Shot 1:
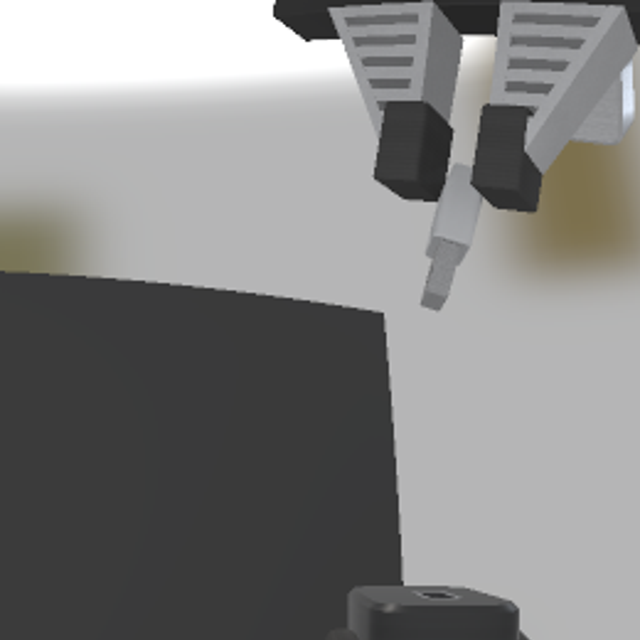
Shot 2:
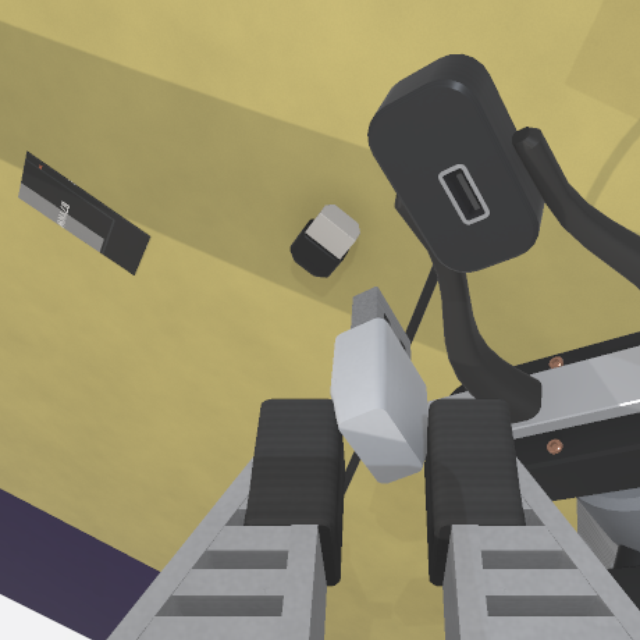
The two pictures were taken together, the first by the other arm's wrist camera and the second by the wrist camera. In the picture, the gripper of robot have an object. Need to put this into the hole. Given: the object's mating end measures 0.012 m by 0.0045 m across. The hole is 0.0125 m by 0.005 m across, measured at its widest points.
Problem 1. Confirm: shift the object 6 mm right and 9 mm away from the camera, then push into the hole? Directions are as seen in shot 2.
No. Tilt the object's tail end 12.2° left and 10.4° away from the camera, pivoting on its leading end. Roll it 4.3° counterclockwise, as seen from its tail end. Then make that move, and slide it straight in.
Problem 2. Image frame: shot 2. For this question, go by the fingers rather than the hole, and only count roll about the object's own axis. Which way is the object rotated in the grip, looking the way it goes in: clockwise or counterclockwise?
counterclockwise
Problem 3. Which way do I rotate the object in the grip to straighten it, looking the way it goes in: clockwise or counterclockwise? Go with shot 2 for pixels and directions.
clockwise
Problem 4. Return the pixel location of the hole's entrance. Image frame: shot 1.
(436, 595)
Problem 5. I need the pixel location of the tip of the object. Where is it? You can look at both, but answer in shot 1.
(433, 301)
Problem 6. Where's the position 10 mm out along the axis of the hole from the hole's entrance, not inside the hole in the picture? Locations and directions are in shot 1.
(437, 543)
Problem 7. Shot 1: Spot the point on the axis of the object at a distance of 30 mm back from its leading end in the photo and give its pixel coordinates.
(464, 179)
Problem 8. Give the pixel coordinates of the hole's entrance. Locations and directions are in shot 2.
(464, 195)
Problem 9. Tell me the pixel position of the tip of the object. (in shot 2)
(382, 319)
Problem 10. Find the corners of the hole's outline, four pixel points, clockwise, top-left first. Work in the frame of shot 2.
(441, 176), (461, 167), (486, 213), (467, 221)
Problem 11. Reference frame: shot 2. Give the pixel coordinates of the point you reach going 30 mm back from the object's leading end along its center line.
(381, 445)
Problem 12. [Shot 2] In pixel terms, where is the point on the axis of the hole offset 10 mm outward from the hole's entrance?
(456, 217)
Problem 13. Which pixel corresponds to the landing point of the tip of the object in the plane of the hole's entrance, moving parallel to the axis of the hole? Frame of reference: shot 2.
(451, 151)
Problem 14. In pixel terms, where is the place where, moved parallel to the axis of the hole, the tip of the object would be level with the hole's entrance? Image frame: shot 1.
(436, 591)
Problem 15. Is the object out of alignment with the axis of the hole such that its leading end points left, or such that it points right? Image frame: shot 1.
Left
